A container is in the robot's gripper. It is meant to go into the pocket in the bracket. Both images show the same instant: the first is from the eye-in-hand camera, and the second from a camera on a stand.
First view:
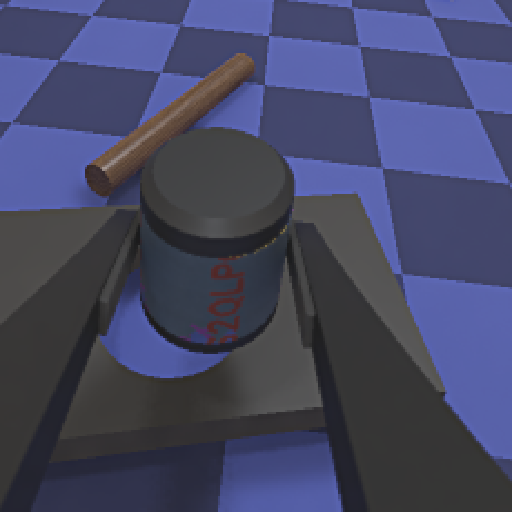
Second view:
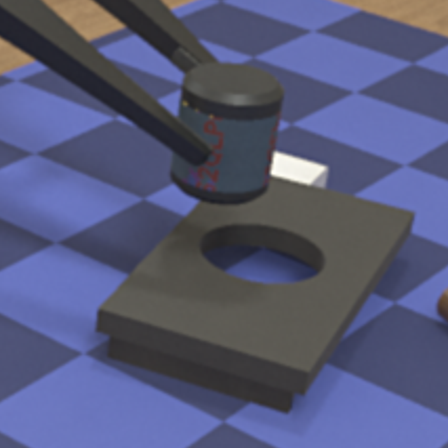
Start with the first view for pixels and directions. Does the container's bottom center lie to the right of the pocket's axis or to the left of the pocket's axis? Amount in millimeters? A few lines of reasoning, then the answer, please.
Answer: Bottom at (209, 293), pocket at (173, 300)
Gap along the axis ≈ 18.7 mm
Pushed straight in, it lands at (204, 356)
Its miss has a component of 34.2 px to the right
Scale that way ≈ 4.61 px/mm
Offset = 34.2 / 4.61 = 7.4 mm
Final answer: Right, 7.4 mm

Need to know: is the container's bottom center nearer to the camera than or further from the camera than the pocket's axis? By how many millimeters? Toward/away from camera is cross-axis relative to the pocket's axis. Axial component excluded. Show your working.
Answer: The first view: bottom at (209, 293), pocket at (173, 300)
The second view: bottom at (218, 186), pocket at (262, 252)
Let g be the gap along the axis, d the offset away from the first view's camera, and s the offset to the right in the first view
s ≈ 7.4 mm
In the first view it looks 1.2 mm out along the axis: 0.61 g + 0.79 d - 0.03 s = 1.2
In the second view it looks 15.7 mm out along the axis: 0.89 g - 0.16 d - 0.42 s = 15.7
Solving: g = 18.8 mm, d = -12.7 mm
Final answer: Nearer, 12.7 mm

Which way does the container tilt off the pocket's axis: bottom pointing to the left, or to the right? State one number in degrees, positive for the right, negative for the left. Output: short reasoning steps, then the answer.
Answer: Bottom at (209, 293)
30 mm back along its center line: (219, 173)
If it were straight, that would be at (219, 173)
The difference has a component of 0.6 px to the left
At about 5.74 px/mm, that's 0.6 / 5.74 = 0.1 mm
Its top leans asin(0.1 / 30) = 0° that way
Final answer: 0
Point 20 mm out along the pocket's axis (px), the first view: (176, 235)
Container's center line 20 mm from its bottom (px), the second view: (228, 118)
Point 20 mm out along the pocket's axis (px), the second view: (273, 187)
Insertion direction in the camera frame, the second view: [-0.07, 0.86, 0.50]
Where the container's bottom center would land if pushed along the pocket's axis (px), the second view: (208, 247)
